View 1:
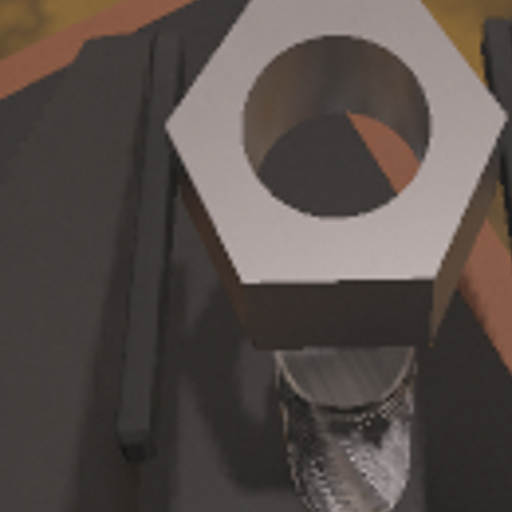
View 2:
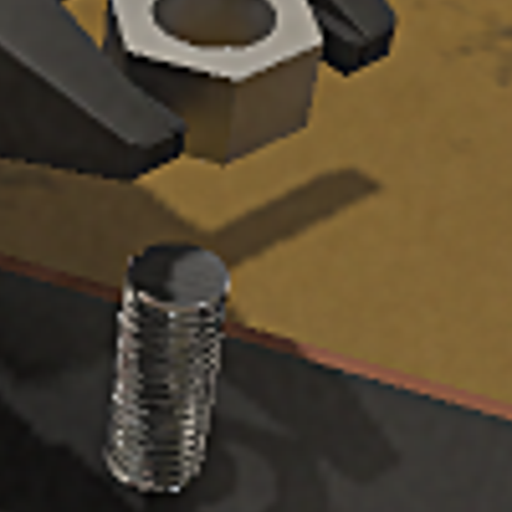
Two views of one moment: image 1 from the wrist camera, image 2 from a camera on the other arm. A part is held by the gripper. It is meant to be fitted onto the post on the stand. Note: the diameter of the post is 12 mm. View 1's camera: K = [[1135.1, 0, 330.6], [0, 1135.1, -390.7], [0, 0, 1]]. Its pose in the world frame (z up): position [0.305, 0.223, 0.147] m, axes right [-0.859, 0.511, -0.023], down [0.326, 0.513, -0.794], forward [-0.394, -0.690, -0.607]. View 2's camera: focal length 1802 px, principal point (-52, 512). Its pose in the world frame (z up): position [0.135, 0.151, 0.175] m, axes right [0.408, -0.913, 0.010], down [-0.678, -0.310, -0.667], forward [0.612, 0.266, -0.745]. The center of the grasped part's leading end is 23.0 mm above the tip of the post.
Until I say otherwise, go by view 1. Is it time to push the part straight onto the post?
Yes. It's lined up and straight, so push it straight on.
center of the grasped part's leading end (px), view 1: (339, 196)
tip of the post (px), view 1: (344, 330)
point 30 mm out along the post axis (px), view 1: (337, 146)
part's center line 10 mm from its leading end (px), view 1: (336, 122)
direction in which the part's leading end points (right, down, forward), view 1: [0.03, 0.79, 0.61]
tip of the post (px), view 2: (178, 273)
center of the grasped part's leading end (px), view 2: (202, 101)
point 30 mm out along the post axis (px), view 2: (210, 42)
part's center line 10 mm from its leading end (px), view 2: (214, 15)
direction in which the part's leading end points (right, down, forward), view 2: [-0.01, 0.67, 0.74]
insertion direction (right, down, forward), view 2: [-0.01, 0.67, 0.75]
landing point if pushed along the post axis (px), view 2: (178, 273)
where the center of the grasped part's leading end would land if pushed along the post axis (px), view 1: (344, 330)
